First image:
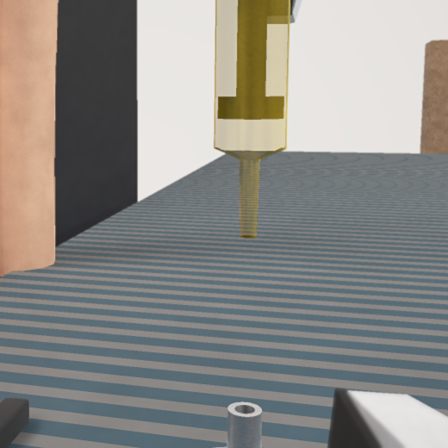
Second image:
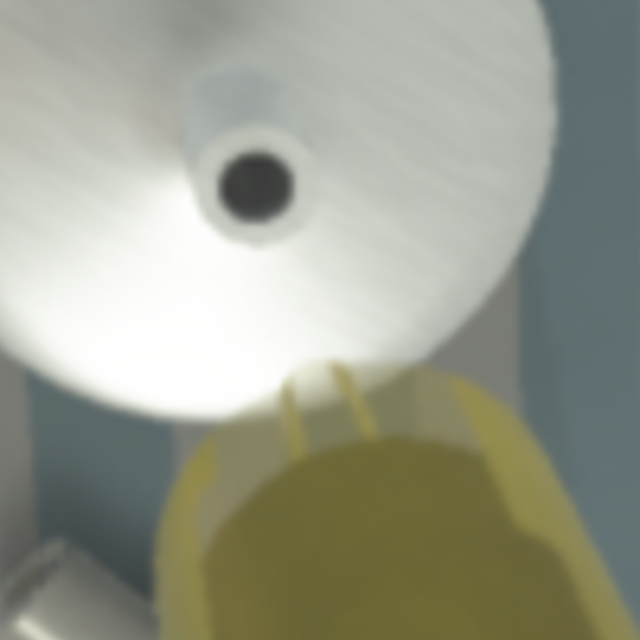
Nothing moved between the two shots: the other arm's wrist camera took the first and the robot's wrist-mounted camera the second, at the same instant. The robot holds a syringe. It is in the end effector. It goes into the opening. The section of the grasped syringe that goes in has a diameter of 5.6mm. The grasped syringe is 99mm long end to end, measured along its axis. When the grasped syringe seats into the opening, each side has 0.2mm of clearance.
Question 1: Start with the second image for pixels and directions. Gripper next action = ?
It's lined up and straight, so guide it straight in.
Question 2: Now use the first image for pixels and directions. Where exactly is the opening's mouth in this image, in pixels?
(244, 409)
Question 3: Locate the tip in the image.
(248, 236)
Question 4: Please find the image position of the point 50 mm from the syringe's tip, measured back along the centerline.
(251, 54)
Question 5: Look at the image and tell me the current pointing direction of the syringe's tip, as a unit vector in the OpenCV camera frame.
[0.00, 0.99, 0.13]
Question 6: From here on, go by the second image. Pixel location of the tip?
(318, 394)
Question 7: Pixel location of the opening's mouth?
(256, 187)
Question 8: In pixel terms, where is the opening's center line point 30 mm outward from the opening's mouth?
(288, 296)
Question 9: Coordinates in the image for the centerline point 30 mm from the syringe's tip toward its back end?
(378, 596)
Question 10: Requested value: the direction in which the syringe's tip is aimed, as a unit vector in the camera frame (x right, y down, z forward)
[-0.31, -0.22, 0.93]
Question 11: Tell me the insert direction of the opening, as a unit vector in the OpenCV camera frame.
[-0.31, -0.22, 0.93]
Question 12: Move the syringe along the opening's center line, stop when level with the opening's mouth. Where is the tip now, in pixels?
(256, 186)
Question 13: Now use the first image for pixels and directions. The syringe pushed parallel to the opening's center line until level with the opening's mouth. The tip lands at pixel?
(245, 409)
